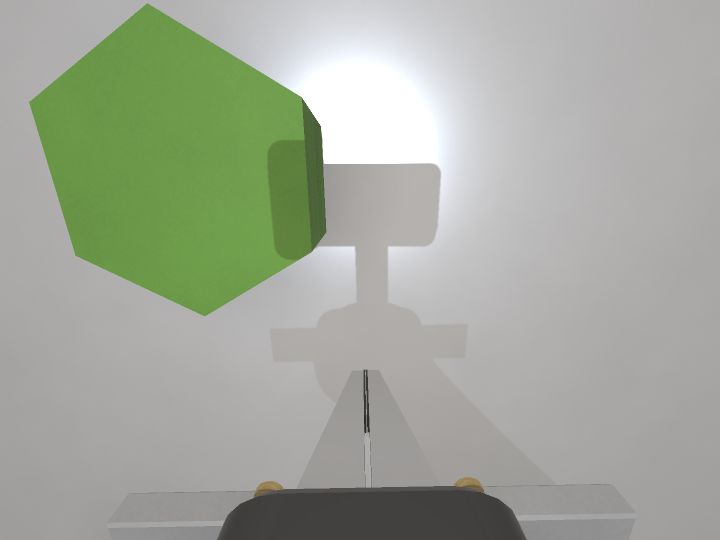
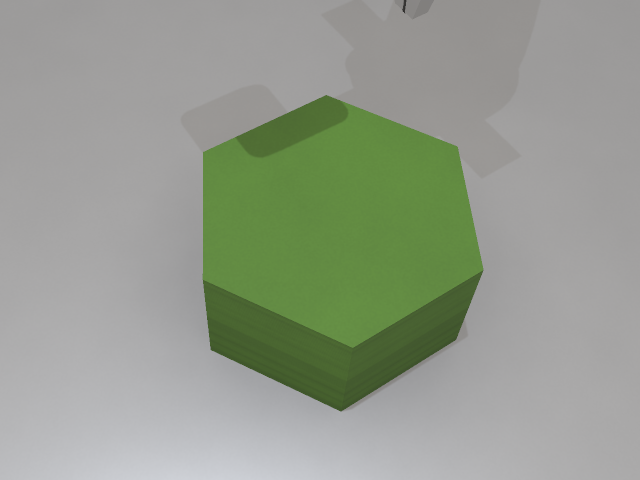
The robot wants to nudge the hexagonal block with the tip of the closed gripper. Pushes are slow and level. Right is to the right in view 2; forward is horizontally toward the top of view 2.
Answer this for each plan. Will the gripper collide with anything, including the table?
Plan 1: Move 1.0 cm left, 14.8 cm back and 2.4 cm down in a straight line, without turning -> Yes
